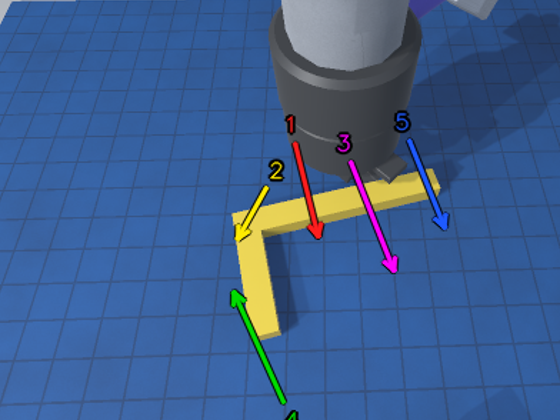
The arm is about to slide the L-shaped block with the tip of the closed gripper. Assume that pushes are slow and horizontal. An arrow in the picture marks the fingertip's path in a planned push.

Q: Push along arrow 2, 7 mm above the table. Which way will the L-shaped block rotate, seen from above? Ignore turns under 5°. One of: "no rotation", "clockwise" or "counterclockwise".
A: counterclockwise
